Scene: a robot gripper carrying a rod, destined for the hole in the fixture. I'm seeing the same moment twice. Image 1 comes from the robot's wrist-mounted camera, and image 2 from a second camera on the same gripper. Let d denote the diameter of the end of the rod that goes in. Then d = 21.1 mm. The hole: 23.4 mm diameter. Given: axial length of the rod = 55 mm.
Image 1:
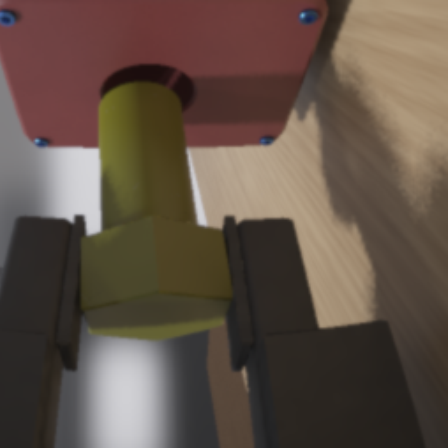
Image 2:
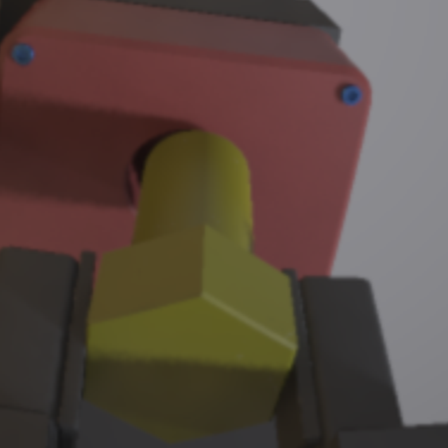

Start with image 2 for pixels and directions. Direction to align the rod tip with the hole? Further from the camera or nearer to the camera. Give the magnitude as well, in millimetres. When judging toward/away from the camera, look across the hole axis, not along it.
Further, 2.8 mm
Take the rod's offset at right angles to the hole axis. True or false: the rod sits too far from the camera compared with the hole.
False
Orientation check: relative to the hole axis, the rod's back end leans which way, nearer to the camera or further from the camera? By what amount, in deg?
Further, 6°
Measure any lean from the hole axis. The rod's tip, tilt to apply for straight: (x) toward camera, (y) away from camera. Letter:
y
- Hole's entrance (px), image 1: (148, 94)
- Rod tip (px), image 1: (139, 110)
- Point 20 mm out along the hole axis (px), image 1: (149, 163)
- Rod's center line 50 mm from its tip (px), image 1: (155, 296)
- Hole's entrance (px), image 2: (182, 185)
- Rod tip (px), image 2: (196, 176)
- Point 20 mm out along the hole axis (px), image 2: (185, 232)
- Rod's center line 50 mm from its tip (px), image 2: (185, 352)
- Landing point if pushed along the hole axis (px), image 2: (196, 171)
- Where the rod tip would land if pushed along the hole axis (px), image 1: (139, 102)
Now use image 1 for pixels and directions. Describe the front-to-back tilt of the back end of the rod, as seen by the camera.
Leaning toward the camera
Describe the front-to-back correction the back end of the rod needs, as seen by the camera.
Leaning away from the camera
